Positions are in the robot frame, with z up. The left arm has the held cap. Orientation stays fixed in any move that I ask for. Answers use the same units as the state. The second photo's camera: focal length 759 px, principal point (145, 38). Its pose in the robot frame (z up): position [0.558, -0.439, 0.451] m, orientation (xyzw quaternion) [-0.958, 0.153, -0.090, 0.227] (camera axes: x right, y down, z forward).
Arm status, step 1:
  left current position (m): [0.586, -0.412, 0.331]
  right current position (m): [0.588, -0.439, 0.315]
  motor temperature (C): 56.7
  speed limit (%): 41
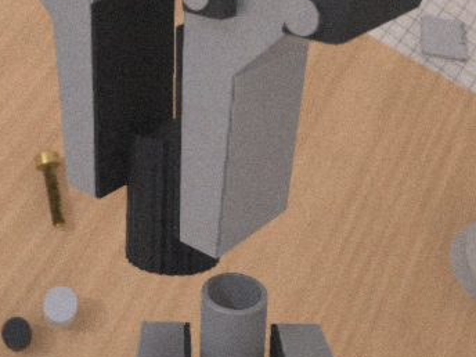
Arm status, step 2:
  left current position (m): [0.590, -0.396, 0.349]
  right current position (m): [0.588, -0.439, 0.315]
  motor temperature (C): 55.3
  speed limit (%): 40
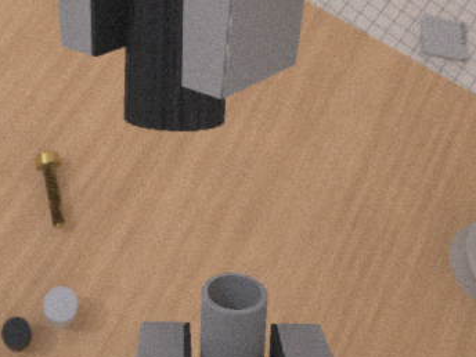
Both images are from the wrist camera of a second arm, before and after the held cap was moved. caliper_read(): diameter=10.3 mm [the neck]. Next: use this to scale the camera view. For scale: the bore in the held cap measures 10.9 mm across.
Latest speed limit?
40%
